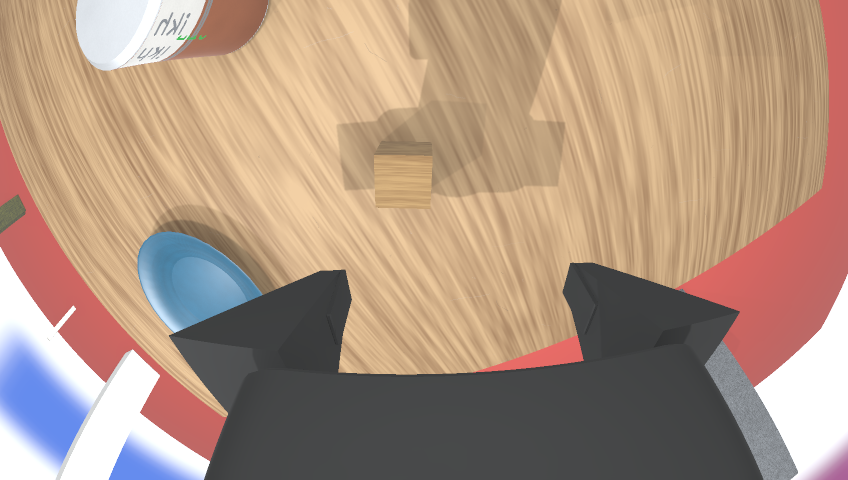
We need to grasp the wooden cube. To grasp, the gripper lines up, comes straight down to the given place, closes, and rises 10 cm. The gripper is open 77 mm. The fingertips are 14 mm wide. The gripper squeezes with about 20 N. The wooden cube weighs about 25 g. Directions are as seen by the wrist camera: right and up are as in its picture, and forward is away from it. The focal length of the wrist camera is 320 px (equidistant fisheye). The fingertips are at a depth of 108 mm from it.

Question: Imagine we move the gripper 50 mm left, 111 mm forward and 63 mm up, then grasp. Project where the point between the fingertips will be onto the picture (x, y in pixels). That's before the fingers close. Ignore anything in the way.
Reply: (370, 170)

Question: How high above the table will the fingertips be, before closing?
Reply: 5 mm

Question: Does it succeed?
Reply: No.
